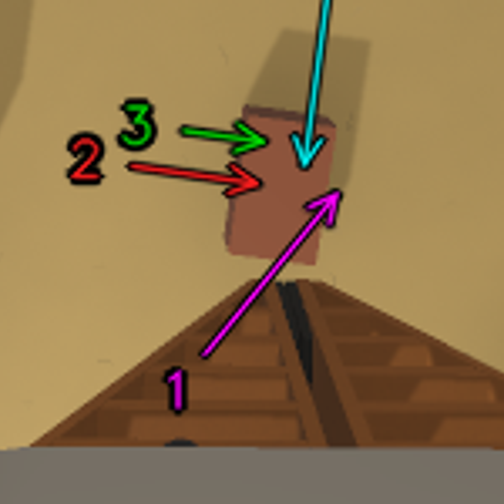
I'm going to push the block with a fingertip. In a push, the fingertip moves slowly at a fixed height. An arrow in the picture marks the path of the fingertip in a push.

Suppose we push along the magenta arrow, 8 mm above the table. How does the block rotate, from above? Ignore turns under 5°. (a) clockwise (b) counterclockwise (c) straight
b
